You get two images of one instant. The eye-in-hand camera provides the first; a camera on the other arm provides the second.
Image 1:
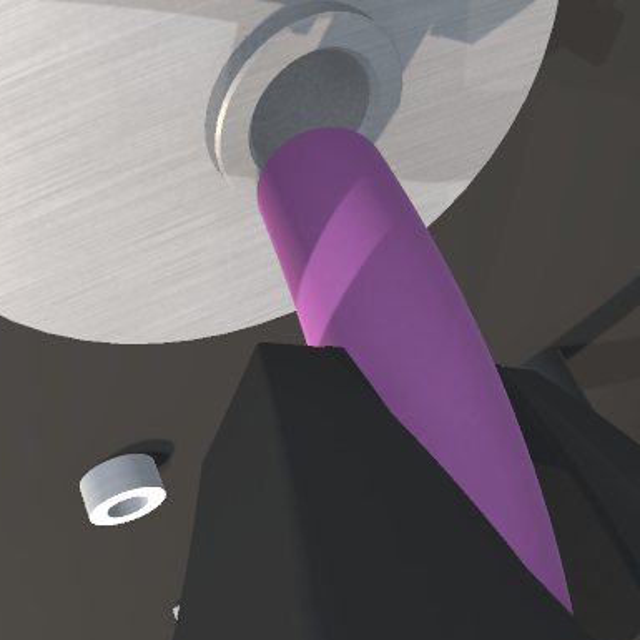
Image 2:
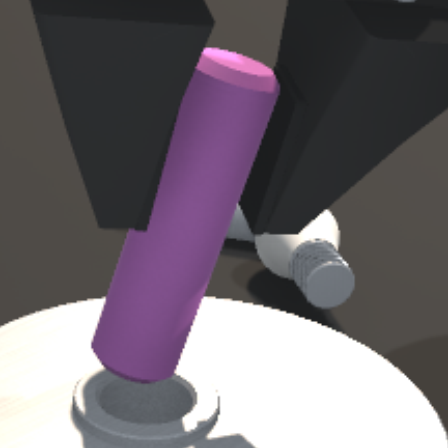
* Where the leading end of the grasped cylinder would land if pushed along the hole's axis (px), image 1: [304, 163]
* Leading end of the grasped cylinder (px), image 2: [130, 364]
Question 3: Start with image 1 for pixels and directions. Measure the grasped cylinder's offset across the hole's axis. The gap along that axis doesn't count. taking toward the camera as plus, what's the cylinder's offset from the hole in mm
-4.4 mm
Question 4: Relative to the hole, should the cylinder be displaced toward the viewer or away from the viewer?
Toward the viewer
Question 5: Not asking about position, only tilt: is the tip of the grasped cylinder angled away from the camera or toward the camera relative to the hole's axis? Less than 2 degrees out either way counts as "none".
Away
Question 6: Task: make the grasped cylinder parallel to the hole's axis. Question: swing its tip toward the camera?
Yes
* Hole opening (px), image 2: [146, 395]
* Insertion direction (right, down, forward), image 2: [0.01, 0.89, 0.46]
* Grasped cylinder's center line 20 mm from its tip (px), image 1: [377, 303]
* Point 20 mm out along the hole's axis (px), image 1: [422, 244]
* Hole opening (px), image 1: [317, 118]
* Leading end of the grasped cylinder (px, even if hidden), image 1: [317, 178]
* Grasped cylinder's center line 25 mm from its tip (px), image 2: [171, 247]
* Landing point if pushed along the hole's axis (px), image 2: [130, 377]
